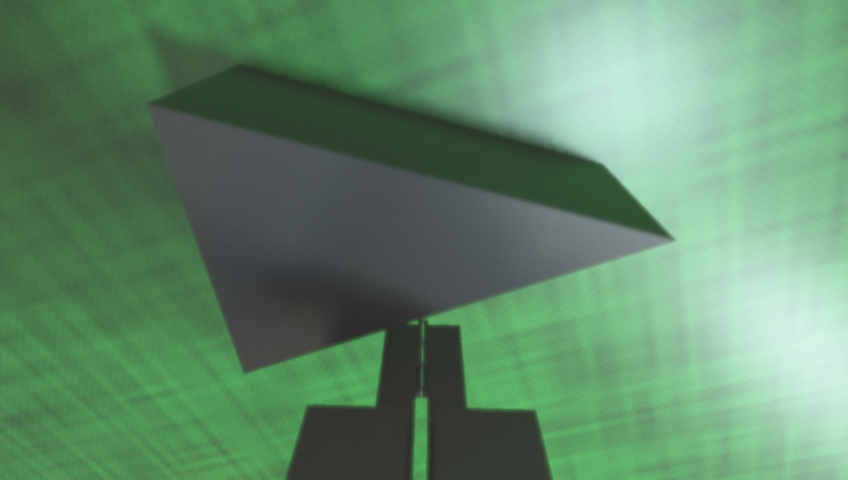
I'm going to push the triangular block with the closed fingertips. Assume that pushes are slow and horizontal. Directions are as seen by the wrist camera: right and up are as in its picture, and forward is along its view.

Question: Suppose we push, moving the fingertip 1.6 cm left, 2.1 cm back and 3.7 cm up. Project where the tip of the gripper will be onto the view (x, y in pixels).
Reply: (337, 166)

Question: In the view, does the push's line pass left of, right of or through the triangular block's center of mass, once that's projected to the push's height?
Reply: Left of it

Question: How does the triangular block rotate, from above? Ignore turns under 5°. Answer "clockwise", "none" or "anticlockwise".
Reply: clockwise

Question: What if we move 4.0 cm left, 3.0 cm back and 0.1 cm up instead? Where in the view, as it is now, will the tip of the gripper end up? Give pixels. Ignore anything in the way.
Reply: (192, 366)
